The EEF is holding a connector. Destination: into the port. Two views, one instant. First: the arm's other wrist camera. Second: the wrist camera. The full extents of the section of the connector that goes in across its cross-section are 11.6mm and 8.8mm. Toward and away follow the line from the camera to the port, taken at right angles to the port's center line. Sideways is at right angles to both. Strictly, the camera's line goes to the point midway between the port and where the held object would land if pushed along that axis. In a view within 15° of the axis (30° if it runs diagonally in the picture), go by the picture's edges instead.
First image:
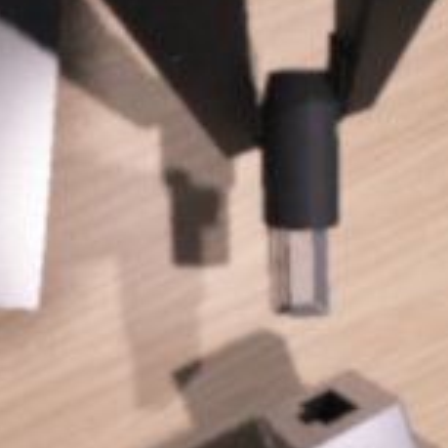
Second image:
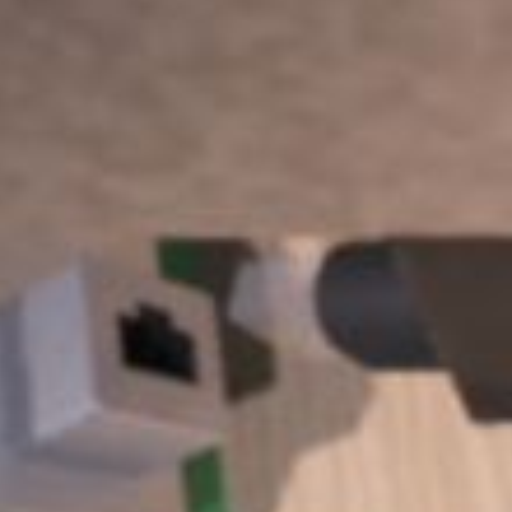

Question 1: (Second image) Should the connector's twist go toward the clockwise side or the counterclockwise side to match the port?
counterclockwise

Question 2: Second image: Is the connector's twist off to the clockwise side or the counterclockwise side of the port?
clockwise

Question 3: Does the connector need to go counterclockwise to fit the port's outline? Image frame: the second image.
Yes

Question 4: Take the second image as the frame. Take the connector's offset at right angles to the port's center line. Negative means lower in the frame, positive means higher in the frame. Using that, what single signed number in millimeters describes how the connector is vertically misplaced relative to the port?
-2 mm

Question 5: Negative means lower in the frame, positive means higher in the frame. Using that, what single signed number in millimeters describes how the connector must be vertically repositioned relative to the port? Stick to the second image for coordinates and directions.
+2 mm

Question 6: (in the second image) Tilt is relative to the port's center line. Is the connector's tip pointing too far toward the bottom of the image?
No

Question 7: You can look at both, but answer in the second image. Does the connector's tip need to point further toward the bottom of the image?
Yes
